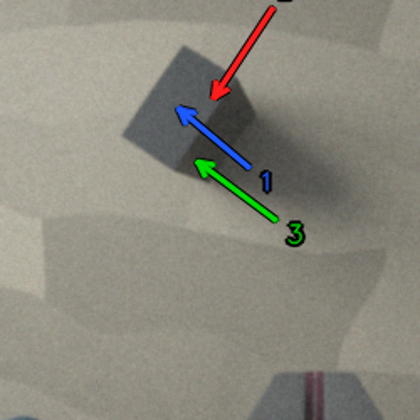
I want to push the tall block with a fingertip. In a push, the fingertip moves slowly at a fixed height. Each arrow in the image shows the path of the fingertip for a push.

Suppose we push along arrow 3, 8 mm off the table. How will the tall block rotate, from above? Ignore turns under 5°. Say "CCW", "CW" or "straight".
CW
